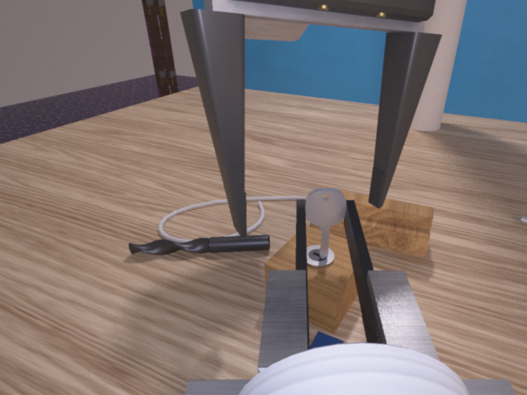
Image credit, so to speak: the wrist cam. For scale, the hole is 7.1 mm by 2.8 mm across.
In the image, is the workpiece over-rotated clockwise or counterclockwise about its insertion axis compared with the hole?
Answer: counterclockwise
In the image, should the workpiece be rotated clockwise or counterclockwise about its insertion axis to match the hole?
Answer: clockwise
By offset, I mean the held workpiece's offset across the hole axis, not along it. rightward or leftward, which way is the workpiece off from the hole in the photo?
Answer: rightward
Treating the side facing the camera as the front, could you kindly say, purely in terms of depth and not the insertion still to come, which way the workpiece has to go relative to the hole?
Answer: Toward the back
